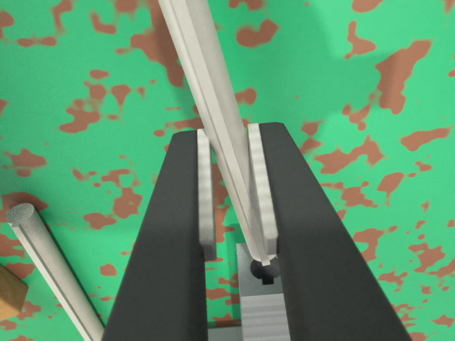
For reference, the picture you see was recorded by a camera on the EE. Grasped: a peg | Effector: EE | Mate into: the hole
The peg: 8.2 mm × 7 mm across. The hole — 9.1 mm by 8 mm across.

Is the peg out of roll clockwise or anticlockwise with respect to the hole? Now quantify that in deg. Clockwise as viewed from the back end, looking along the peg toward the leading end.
anticlockwise, 0.2 deg
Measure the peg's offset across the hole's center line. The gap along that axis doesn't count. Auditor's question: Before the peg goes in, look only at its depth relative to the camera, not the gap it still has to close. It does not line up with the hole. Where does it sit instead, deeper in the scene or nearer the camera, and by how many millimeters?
Nearer the camera, 1 mm
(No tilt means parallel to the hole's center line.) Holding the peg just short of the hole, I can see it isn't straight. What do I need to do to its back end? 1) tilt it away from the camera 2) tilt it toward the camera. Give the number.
1
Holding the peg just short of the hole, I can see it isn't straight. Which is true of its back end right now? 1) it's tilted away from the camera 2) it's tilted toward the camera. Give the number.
2
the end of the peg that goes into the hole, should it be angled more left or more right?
left
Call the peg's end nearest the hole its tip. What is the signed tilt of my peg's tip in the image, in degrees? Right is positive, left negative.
10.9°
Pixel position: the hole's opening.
(266, 266)
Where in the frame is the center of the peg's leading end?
(264, 249)
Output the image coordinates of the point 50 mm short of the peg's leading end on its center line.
(207, 75)
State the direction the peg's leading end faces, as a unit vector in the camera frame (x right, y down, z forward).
[0.24, 0.70, 0.67]
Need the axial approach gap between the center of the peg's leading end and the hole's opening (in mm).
8 mm
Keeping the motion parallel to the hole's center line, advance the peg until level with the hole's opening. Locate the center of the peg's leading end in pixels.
(264, 268)
